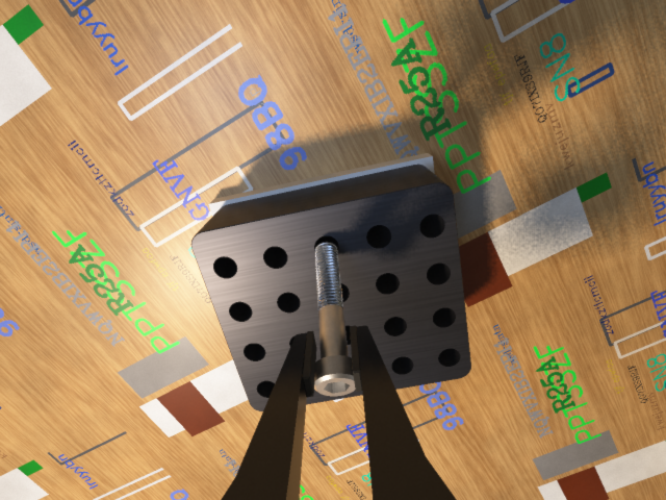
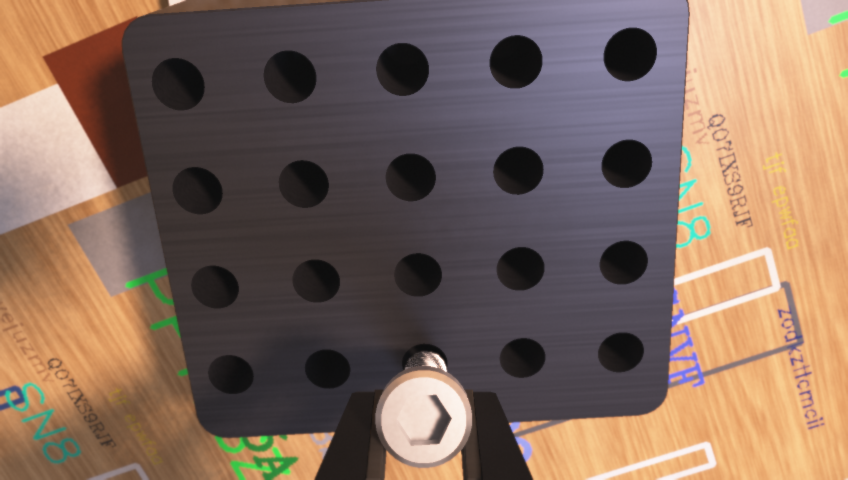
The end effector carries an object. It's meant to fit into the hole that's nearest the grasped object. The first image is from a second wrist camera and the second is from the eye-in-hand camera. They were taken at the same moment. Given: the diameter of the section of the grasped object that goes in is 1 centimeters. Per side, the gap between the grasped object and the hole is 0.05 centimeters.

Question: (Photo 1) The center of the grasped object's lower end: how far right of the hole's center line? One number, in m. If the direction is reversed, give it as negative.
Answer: -0.0002
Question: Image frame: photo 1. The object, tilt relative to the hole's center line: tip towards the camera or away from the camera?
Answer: towards
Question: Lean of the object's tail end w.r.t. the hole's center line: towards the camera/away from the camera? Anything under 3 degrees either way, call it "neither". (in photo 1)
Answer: away
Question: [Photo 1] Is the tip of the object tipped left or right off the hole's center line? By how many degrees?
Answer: left, 4.9 degrees
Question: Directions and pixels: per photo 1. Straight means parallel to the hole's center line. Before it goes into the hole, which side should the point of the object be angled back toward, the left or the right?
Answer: It should be angled back toward the right.
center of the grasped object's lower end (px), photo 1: (326, 249)
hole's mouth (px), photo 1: (326, 247)
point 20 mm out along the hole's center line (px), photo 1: (326, 265)
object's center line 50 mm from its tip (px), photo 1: (334, 352)
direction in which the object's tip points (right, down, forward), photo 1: [-0.07, -0.72, 0.69]
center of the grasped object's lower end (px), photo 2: (425, 371)
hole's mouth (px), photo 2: (424, 363)
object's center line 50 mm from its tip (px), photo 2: (424, 406)
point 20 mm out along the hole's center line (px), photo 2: (424, 411)
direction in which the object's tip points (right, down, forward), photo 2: [0.01, 0.05, 1.00]
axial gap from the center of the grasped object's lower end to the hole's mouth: 0.0033 m
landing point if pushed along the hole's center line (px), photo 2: (425, 364)
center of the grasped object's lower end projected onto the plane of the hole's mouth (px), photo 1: (326, 246)
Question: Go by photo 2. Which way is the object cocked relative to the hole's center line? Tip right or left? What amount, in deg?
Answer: right, 0.3 degrees
